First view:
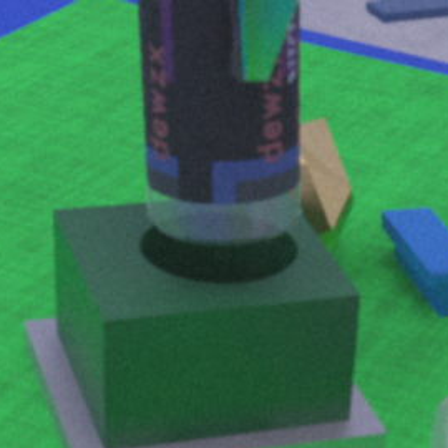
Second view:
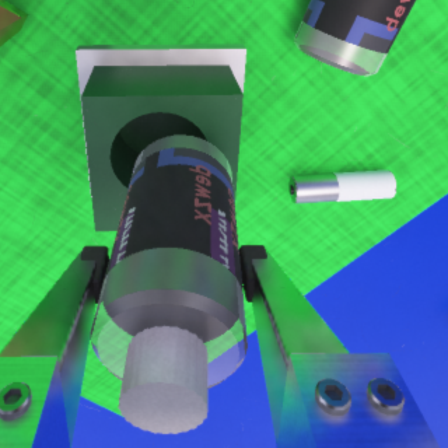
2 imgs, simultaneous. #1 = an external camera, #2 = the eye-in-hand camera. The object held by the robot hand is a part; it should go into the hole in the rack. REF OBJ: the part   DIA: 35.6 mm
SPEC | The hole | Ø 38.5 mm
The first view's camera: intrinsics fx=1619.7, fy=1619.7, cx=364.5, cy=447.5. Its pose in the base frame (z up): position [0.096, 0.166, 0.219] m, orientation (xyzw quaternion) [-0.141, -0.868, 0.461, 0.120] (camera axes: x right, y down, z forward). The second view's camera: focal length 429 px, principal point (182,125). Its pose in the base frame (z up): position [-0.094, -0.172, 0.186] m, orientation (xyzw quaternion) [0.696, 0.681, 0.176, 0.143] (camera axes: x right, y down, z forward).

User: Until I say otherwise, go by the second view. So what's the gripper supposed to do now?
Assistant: Swing the part's tail end 5.8 degrees right, pivoting on its leading end. Shift the part 8.0 mm left and 1.5 mm to the near side. Then slide it straight in.
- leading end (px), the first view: (225,220)
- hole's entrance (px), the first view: (219,246)
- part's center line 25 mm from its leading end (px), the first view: (222,116)
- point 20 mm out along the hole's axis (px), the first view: (221,170)
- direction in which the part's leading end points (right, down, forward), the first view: [-0.01, 0.88, 0.48]
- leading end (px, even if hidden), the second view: (182,175)
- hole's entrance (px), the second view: (160,157)
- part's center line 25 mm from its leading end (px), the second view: (178,220)
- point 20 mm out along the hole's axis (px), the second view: (160,187)
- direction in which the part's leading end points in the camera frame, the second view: [0.05, -0.47, 0.88]
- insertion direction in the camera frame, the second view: [-0.05, -0.44, 0.90]
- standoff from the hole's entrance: 10.8 mm
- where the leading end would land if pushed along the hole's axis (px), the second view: (181,159)
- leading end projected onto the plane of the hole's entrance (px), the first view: (223,261)
